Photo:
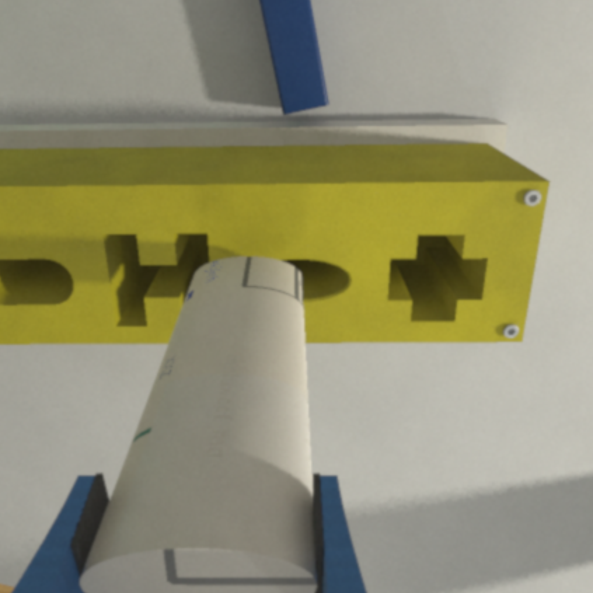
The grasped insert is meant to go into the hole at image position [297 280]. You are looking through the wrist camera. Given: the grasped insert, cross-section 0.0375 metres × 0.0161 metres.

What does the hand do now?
Move the grasped insert 18 mm right and 4 mm away from the camera. Then slide it straight in.

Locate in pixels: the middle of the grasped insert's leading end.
(247, 277)

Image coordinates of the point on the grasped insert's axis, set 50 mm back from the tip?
(235, 356)

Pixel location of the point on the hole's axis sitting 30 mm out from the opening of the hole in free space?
(299, 320)

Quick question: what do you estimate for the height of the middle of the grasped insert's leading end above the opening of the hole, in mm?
9 mm

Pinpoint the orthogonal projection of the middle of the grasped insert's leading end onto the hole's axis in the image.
(298, 292)

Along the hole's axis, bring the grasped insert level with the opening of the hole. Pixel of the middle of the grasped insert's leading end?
(249, 267)
